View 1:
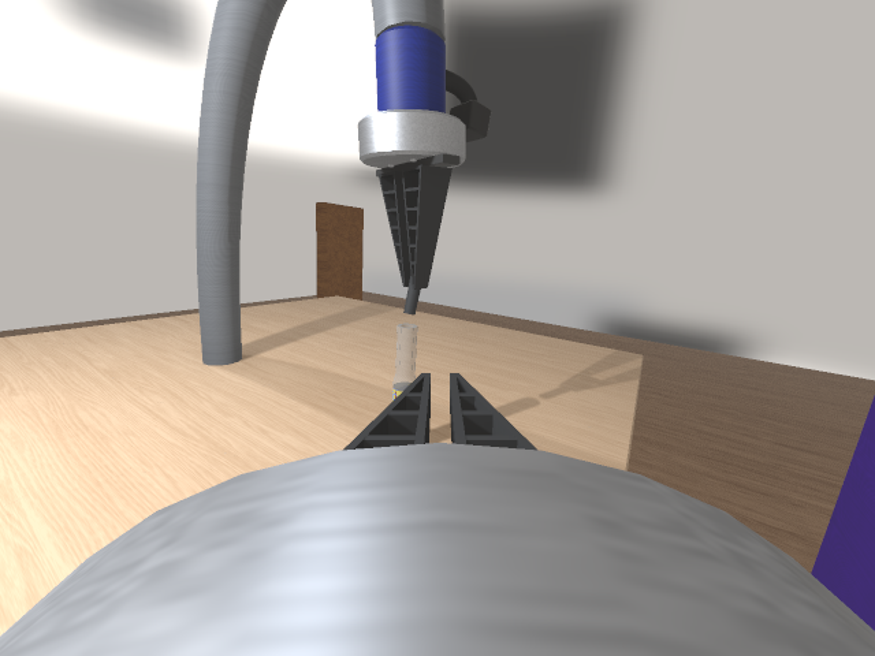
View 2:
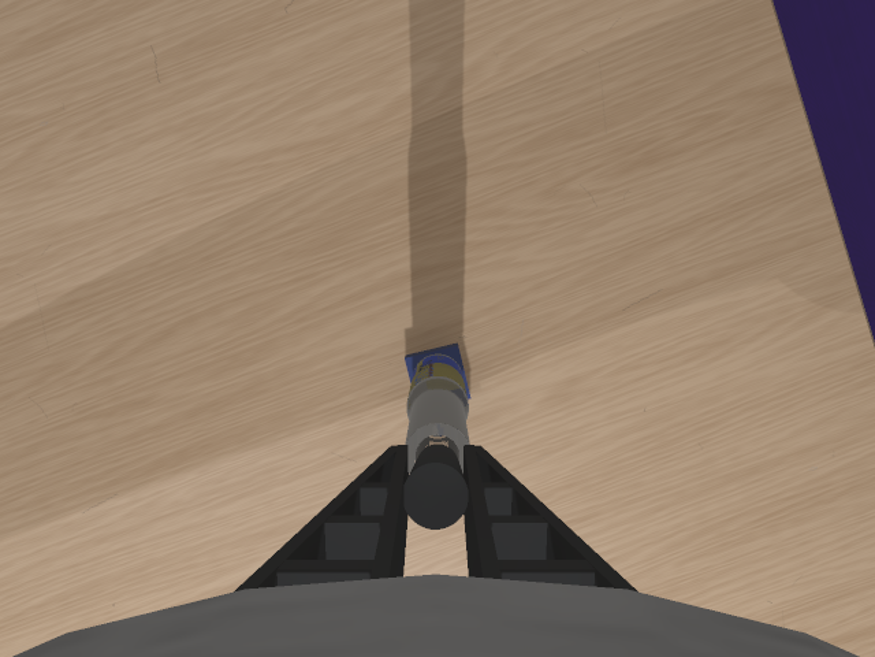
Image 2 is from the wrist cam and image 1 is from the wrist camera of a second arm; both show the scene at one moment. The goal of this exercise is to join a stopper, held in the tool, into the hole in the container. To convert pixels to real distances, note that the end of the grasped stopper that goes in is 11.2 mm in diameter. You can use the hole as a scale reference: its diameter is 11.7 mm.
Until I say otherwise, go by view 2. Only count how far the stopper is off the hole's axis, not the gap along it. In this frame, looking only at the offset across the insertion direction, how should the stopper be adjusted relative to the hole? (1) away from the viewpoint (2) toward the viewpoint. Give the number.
1

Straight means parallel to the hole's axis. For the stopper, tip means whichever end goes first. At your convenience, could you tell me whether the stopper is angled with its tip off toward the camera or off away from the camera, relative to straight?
Away

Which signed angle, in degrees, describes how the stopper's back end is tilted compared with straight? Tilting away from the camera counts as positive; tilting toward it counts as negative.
-11°

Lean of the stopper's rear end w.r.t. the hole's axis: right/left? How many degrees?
Left, 1°
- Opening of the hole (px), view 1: [407, 325]
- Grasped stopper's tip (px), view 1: [409, 313]
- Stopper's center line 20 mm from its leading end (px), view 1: [413, 291]
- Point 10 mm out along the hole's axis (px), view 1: [408, 314]
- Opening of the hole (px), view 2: [437, 456]
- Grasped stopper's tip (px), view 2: [437, 465]
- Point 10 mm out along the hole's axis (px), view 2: [437, 468]
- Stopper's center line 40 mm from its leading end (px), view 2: [435, 492]
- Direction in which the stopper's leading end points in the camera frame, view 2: [0.01, 0.07, 1.00]
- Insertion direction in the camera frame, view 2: [0.00, -0.13, 0.99]
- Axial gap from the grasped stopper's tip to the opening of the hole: 11.1 mm
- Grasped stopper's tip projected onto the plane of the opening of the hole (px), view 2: [437, 451]
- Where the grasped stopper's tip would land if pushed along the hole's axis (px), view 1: [408, 325]

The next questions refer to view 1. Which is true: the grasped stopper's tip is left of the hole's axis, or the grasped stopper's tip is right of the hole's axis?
Right

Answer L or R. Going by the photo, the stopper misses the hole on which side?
R
